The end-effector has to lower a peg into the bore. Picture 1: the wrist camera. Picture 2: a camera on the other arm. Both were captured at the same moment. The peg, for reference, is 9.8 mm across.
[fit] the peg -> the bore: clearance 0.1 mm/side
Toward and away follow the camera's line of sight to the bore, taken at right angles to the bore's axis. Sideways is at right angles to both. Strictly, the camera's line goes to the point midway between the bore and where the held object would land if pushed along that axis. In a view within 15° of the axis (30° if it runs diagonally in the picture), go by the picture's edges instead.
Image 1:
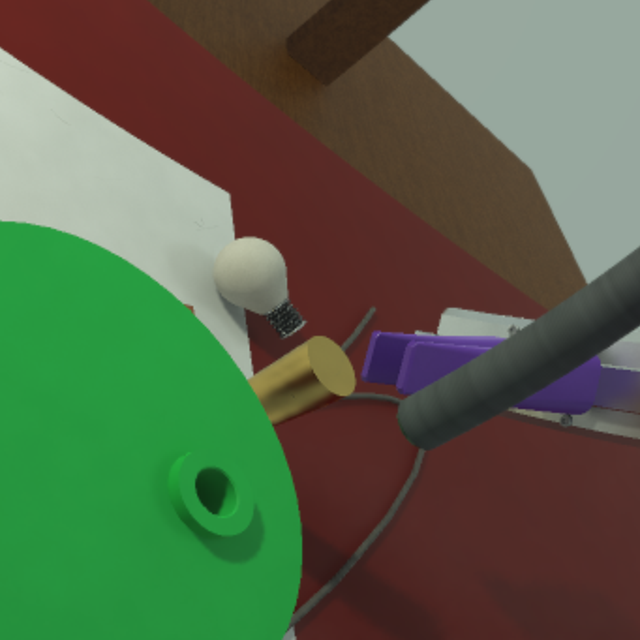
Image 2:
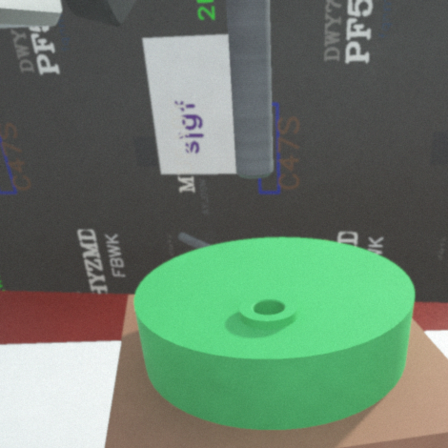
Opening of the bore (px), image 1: (217, 491)
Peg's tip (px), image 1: (412, 427)
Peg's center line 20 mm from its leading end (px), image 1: (517, 367)
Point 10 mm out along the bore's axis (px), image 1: (256, 476)
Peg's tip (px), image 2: (254, 175)
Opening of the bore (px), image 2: (268, 306)
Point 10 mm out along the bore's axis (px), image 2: (267, 277)
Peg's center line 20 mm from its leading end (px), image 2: (251, 91)
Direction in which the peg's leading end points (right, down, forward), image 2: [0.03, 0.86, 0.51]
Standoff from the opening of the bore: 40.9 mm
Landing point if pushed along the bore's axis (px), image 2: (260, 312)
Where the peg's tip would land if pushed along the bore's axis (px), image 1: (232, 505)
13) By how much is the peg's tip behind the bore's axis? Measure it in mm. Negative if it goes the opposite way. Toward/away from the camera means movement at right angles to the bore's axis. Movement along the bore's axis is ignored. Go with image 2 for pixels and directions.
-3.2
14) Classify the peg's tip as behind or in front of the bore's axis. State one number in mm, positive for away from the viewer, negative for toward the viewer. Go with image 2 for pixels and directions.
-3.2
